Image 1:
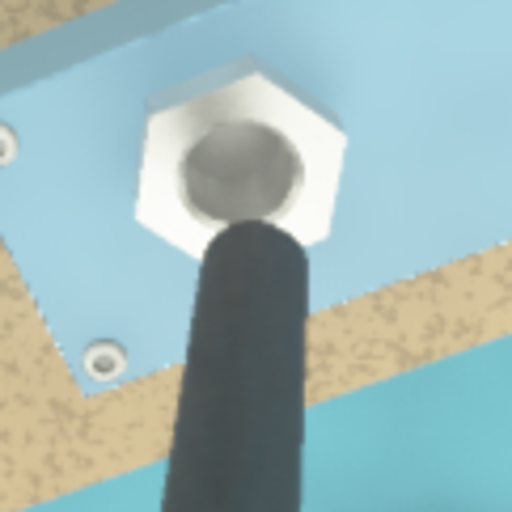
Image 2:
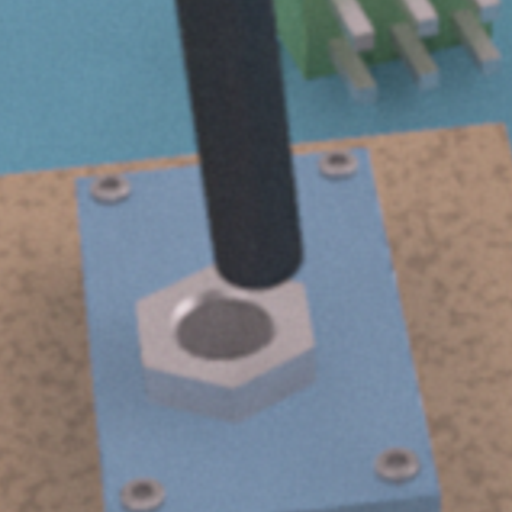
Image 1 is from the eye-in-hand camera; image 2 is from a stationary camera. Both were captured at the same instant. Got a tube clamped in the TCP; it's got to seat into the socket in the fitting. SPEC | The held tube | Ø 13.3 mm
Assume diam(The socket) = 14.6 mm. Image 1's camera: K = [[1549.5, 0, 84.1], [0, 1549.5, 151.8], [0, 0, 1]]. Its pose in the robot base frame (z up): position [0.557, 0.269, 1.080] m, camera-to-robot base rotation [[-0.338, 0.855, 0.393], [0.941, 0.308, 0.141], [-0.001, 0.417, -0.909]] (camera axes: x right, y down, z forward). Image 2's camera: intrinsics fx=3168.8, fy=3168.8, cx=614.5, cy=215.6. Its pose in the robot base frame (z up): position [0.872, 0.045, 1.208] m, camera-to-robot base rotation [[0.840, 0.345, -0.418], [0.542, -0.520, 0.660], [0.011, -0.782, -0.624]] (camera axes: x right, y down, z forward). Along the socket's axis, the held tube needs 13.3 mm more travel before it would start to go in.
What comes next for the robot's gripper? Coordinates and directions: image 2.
Swing the tube's back end 2° right and 8° away from the camera, pivoting on its tip. Move the tube 5.8 mm left and 1.3 mm away from the camera. Then guide it straight in.
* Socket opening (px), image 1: [239, 177]
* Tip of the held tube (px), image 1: [254, 268]
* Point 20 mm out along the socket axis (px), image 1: [255, 251]
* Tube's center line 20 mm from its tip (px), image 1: [246, 356]
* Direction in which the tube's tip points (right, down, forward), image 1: [0.15, -0.43, 0.89]
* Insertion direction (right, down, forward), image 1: [0.00, -0.42, 0.91]
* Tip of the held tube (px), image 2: [259, 257]
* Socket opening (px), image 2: [224, 324]
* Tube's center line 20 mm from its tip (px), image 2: [246, 162]
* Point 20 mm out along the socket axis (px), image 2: [215, 219]
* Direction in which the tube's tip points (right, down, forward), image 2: [0.01, 0.68, 0.73]
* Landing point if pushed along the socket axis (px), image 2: [264, 326]
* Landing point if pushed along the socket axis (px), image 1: [244, 218]

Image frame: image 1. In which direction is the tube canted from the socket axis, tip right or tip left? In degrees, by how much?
8° right

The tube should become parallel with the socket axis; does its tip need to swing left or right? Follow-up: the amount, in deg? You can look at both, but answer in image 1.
8° left
